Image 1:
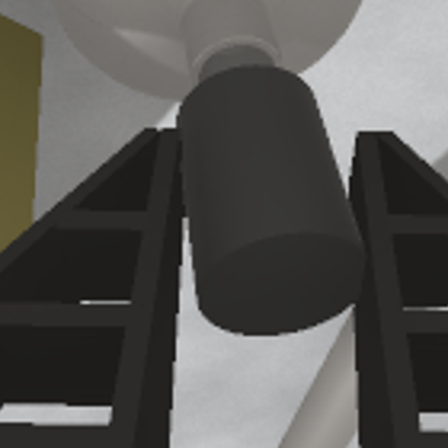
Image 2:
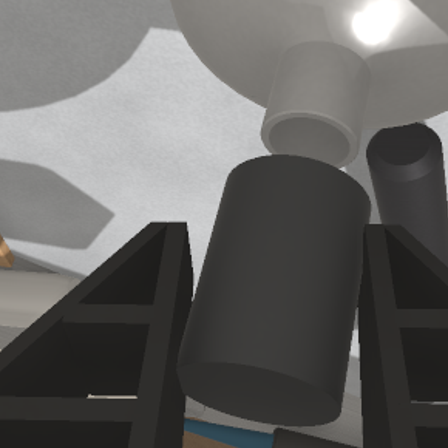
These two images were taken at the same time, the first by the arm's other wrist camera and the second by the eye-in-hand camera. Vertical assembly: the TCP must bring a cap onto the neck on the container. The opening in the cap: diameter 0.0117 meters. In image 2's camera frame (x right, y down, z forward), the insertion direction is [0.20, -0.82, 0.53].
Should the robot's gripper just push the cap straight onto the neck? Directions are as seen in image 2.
Yes. It's lined up and straight, so push it straight on.
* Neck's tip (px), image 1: (237, 76)
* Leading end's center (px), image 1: (246, 118)
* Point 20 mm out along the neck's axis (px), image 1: (271, 223)
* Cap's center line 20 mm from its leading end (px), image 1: (284, 288)
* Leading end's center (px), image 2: (298, 197)
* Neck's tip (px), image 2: (309, 143)
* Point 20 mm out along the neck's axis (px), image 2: (269, 324)
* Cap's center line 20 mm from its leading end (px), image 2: (255, 396)
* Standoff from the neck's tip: 7 mm
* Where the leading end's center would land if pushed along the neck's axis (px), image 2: (309, 143)
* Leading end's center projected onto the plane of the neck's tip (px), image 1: (237, 76)
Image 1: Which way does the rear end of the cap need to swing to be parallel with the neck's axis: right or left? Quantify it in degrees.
0°
